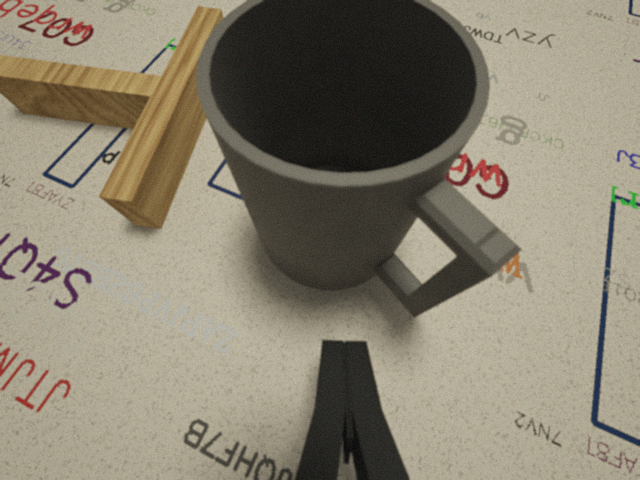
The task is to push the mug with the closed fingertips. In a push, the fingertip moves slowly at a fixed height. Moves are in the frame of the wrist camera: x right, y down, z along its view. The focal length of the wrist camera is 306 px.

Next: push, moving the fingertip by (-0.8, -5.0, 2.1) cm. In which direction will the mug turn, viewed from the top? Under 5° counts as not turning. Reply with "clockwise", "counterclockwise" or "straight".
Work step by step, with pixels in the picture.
The push goes from (343, 354) to (322, 230).
In the picture, it goes mostly up.
The center of mass is at (341, 188). Projected to the push's height, it's at (339, 204).
The push's line passes left of the center of mass.
Pushing up, left of the center of mass, turns it clockwise.
Answer: clockwise

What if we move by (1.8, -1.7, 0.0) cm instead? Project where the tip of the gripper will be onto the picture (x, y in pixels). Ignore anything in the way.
(388, 312)

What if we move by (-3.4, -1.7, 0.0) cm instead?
(258, 312)

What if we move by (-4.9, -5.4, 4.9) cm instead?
(248, 225)

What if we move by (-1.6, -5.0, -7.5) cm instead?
(278, 214)
